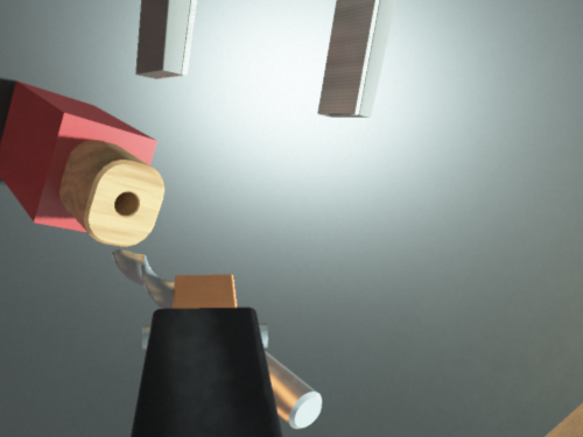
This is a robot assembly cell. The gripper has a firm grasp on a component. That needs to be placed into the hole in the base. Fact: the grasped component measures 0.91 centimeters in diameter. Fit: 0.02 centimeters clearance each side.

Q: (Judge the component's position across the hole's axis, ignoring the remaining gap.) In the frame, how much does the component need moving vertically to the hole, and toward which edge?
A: 7.8 mm, toward the top edge

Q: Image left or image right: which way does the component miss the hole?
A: Image left

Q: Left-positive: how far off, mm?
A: 11.3 mm

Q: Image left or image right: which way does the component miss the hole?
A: Image left

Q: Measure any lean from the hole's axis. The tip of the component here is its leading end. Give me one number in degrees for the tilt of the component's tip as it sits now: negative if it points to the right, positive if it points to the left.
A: +3°

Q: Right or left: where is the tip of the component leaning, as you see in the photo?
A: left

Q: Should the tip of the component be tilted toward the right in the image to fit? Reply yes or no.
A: yes
